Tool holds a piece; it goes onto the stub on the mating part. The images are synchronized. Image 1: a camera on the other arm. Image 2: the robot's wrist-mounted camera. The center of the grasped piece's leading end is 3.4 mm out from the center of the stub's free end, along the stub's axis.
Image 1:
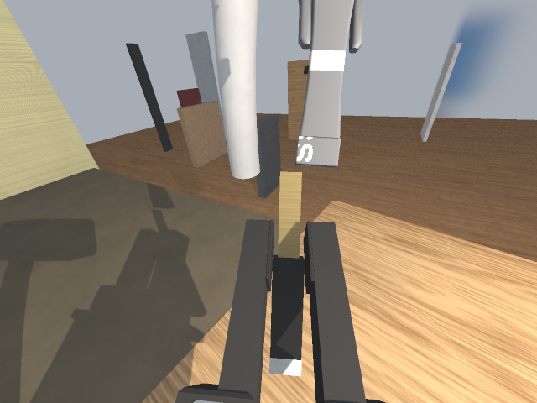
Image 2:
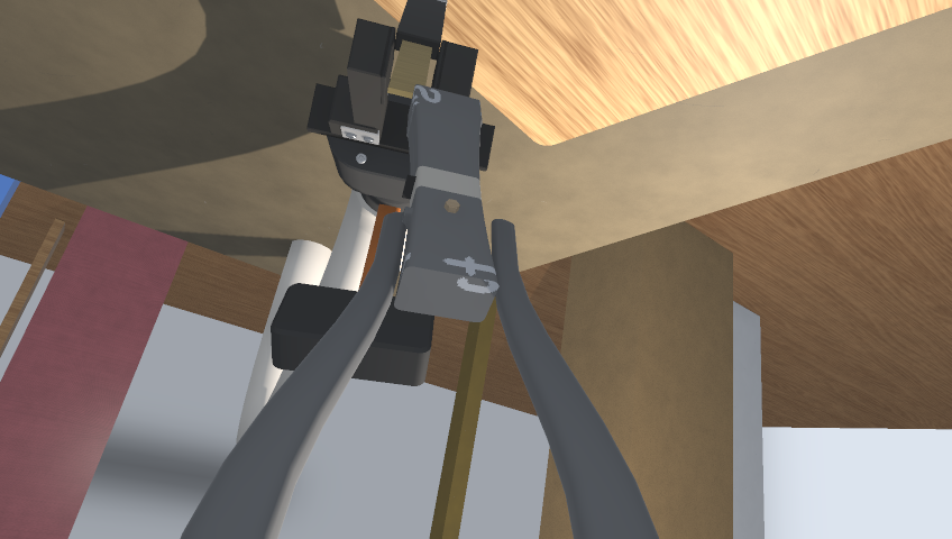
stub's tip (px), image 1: (290, 172)
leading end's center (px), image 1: (315, 165)
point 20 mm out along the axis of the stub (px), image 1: (292, 131)
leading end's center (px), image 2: (444, 107)
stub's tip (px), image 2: (405, 94)
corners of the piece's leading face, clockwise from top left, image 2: (415, 83), (480, 99), (470, 130), (407, 115)
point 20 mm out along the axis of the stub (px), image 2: (398, 123)
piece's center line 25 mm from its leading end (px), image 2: (444, 151)
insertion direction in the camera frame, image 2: [-0.01, -0.63, 0.78]
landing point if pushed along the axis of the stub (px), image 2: (444, 103)
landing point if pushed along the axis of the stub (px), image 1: (314, 172)

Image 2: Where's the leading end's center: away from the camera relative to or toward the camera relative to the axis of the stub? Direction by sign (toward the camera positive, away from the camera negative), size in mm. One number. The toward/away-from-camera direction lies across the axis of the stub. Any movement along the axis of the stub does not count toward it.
-0.2

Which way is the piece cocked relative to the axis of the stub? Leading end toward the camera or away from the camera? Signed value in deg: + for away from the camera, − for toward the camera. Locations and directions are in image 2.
-3

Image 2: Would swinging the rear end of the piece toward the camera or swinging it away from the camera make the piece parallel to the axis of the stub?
toward

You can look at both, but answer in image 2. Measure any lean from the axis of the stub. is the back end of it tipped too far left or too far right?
right

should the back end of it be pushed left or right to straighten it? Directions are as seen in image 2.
left

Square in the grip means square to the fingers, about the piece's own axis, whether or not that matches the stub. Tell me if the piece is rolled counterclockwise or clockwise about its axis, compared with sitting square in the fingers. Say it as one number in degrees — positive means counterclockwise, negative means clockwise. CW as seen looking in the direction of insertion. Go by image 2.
-12

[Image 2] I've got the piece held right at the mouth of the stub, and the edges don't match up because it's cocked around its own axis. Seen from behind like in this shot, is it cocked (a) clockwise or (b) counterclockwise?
a

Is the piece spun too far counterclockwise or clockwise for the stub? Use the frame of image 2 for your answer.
Clockwise

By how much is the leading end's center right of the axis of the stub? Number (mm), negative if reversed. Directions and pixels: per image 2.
12.0

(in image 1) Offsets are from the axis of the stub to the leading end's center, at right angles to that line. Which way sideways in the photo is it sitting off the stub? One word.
right
